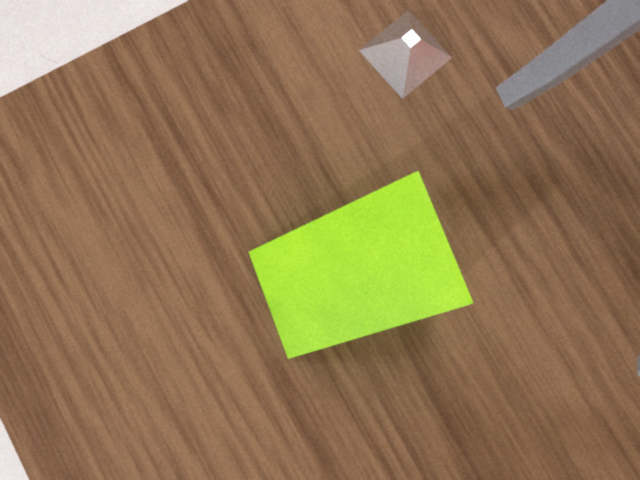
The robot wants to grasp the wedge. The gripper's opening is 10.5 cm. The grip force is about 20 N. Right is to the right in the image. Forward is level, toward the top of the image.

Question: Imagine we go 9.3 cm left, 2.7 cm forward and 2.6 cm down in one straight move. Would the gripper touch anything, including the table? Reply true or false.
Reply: true
